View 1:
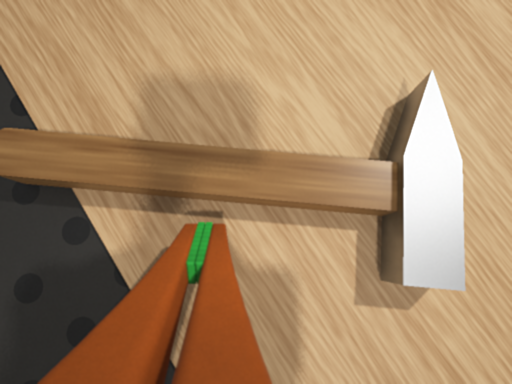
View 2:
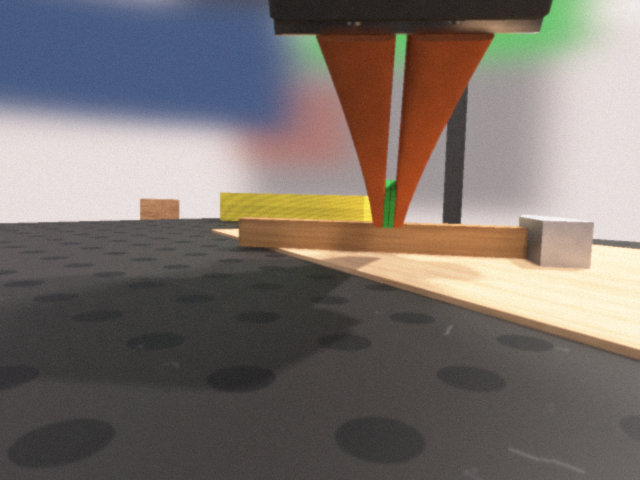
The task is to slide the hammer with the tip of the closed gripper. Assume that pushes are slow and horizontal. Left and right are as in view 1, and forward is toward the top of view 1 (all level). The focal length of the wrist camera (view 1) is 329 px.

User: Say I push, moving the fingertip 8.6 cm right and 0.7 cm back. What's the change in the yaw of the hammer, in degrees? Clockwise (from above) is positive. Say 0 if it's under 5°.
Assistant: -31
